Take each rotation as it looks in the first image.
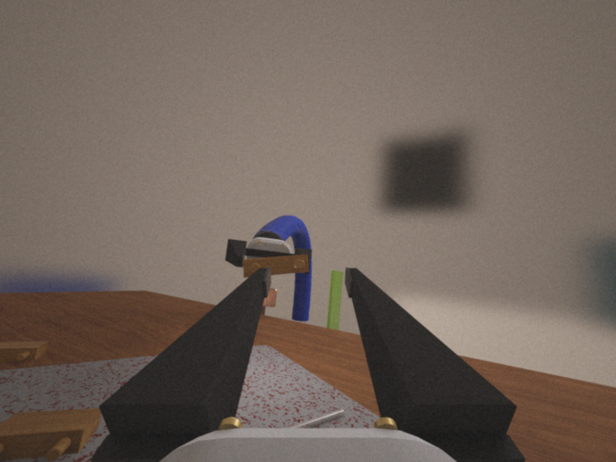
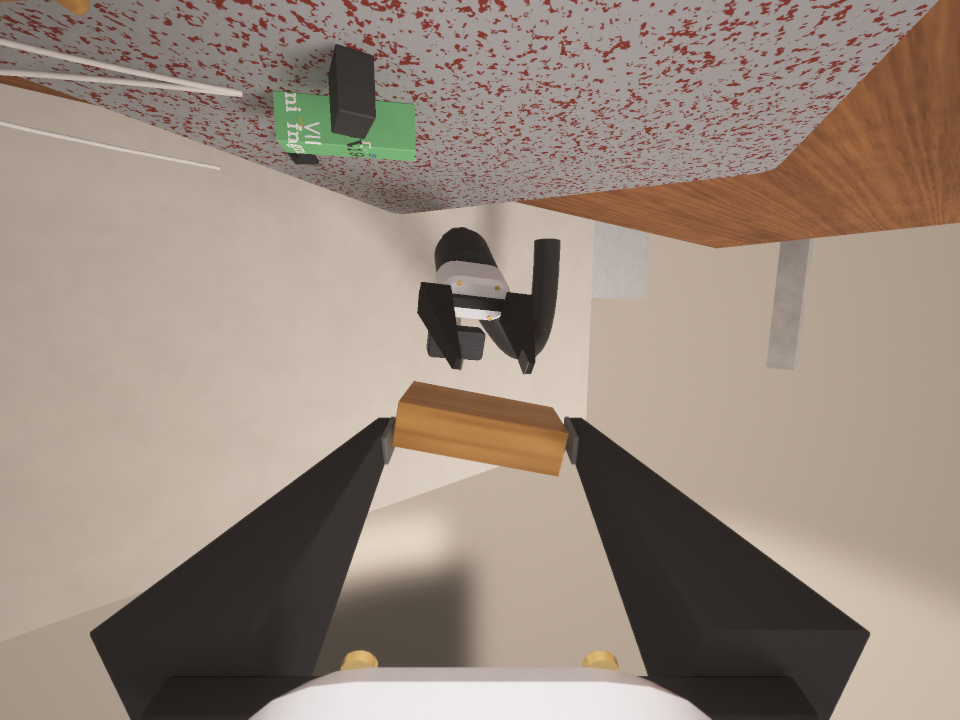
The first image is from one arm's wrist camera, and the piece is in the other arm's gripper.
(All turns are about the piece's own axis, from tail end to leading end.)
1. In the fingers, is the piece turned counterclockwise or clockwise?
counterclockwise
